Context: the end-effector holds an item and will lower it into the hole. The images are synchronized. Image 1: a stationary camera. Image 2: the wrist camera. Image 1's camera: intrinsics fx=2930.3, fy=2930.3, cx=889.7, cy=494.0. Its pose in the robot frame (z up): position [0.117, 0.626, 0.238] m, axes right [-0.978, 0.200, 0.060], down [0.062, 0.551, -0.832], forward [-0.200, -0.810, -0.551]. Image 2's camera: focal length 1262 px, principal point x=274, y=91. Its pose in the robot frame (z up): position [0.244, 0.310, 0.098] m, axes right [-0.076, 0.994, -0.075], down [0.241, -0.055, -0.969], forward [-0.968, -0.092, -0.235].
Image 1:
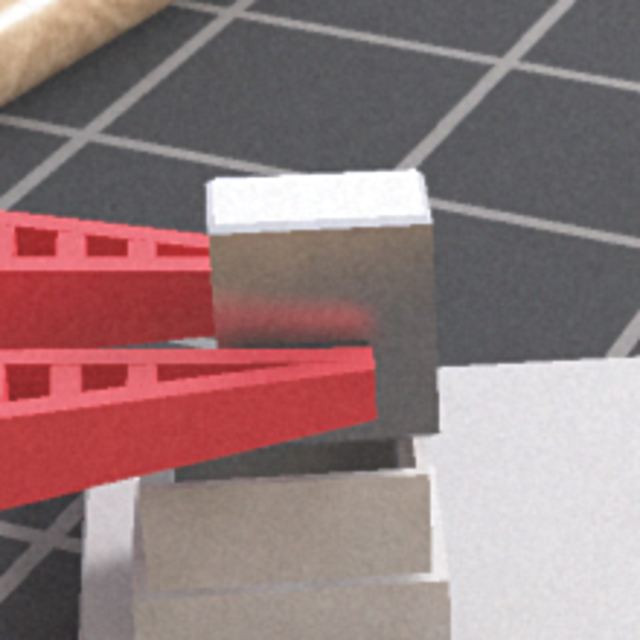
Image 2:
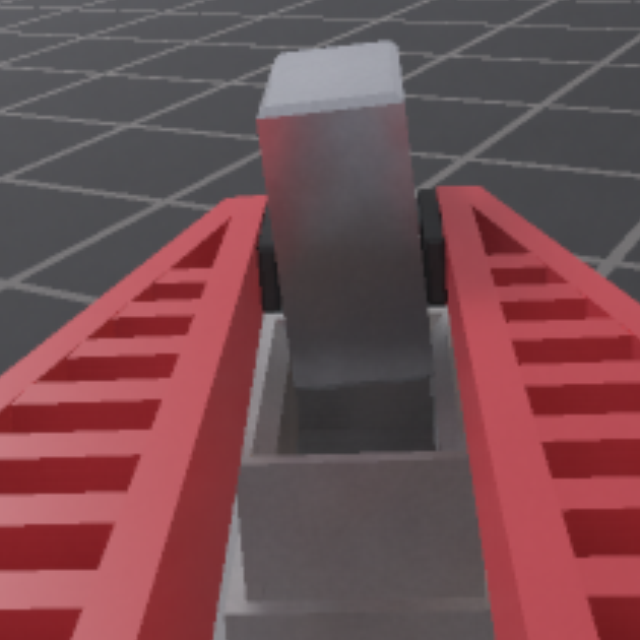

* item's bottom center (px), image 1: x=330, y=418
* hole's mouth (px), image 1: x=282, y=432
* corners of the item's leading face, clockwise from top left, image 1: x=230, y=401, x=424, y=389, x=432, y=437, x=232, y=449
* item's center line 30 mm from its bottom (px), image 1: x=317, y=203
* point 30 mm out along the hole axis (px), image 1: x=269, y=223
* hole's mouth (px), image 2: x=357, y=376
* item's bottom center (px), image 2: x=365, y=334
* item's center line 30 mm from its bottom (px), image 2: x=333, y=78
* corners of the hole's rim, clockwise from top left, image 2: x=290, y=324, x=428, y=319, x=440, y=440, x=272, y=445
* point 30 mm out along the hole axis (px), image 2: x=340, y=111
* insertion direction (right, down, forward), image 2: [0.08, 0.97, 0.24]
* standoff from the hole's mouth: 2 mm
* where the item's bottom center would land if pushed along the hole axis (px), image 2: x=366, y=351
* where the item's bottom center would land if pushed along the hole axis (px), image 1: x=331, y=433
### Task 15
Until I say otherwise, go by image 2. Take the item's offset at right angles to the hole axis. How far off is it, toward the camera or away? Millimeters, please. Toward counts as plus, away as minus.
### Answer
-6 mm
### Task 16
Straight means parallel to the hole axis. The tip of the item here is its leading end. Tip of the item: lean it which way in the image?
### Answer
Left
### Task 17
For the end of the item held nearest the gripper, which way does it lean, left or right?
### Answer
left
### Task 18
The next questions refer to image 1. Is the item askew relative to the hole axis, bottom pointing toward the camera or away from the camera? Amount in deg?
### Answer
toward, 3°
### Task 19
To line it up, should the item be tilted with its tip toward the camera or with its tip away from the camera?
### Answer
Tilt it 3° with its tip away from the camera.
